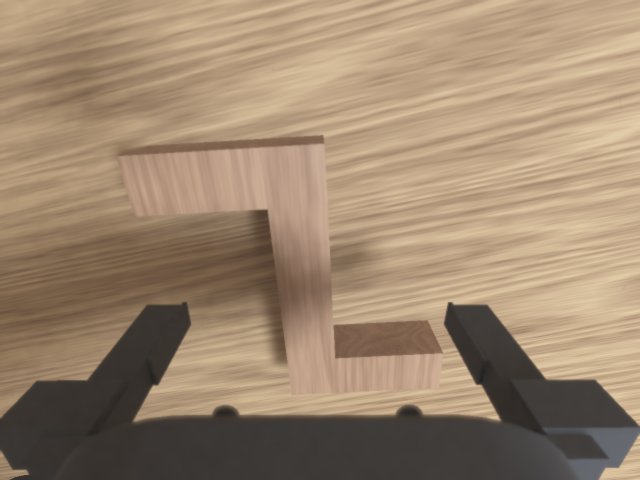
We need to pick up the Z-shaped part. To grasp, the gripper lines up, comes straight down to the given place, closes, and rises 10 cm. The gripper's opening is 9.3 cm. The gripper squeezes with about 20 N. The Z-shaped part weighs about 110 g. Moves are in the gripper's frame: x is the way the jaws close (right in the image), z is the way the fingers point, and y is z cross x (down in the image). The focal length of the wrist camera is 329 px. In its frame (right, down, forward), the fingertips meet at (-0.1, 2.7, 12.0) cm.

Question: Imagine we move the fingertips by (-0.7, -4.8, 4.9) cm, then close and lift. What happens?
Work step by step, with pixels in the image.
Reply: Open fingertips: (196, 153) and (409, 153)
Their height above the table: 1.4 cm
Way in: a finger hits the Z-shaped part at (184, 170).
Answer: A finger hits the Z-shaped part on the way in.
